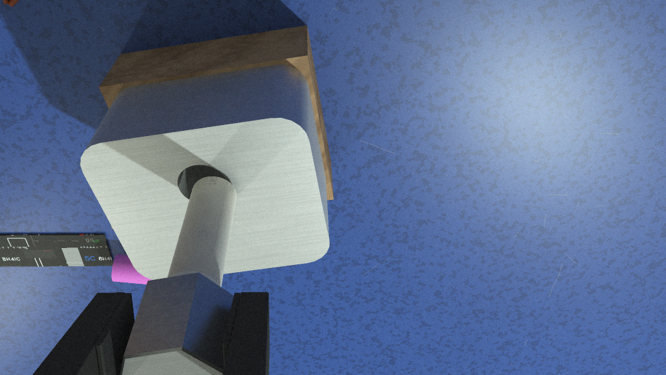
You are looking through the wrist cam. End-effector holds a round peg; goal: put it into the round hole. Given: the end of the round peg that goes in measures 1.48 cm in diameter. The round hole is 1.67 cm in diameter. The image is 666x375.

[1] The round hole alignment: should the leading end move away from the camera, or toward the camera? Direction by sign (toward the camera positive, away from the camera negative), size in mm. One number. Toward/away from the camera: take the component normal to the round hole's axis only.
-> 0.7
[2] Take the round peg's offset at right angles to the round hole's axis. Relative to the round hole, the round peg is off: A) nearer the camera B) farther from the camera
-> B
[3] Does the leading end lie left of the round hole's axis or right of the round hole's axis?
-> Right
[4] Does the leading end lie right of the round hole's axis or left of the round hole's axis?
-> Right
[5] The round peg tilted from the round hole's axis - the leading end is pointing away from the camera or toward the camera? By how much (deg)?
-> Away, 1°
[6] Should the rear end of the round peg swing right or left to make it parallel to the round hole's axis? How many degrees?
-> 0°
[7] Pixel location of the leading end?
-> [214, 194]
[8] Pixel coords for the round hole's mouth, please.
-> [202, 184]
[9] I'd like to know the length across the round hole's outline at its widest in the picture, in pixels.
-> 51 px
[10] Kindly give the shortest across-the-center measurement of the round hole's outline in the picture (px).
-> 38 px
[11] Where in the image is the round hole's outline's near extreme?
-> [206, 165]
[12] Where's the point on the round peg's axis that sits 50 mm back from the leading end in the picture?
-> [188, 310]
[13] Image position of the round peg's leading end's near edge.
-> [218, 177]
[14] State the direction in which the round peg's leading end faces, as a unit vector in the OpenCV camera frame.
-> [-0.04, -0.60, 0.80]
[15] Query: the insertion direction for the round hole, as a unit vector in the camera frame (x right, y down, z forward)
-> [-0.04, -0.62, 0.79]
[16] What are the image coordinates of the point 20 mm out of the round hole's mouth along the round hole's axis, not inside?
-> [192, 224]
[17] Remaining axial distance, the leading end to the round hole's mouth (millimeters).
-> 2.6 mm
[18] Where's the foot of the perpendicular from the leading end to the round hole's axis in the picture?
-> [201, 189]
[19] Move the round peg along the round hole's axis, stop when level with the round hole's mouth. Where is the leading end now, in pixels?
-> [215, 189]
